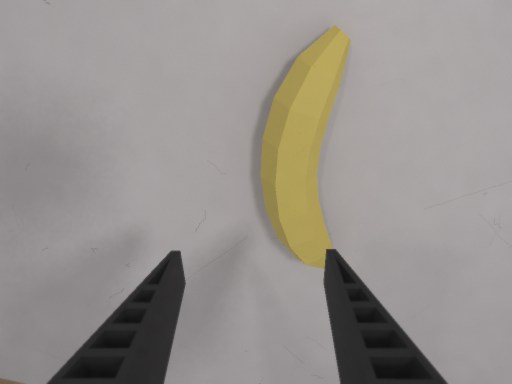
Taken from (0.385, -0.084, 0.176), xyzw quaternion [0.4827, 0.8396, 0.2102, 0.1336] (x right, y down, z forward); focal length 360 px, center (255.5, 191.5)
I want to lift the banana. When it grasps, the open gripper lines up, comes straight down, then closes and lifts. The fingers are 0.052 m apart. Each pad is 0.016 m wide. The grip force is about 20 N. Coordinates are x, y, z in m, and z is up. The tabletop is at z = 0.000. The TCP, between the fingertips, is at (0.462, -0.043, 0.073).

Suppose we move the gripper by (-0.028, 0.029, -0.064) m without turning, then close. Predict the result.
A finger hits the banana on the way in.

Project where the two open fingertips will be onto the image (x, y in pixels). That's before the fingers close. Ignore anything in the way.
(283, 169) and (386, 168)

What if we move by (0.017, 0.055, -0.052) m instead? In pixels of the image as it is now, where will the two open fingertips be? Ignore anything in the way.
(280, 265) and (375, 264)

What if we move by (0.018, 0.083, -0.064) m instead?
(318, 271) and (406, 271)

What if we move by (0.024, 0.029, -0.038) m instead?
(230, 271) and (332, 271)

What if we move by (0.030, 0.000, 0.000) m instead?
(152, 316) and (281, 316)

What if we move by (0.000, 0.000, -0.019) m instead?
(192, 236) and (317, 235)

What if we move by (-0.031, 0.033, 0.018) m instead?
(309, 281) and (480, 280)
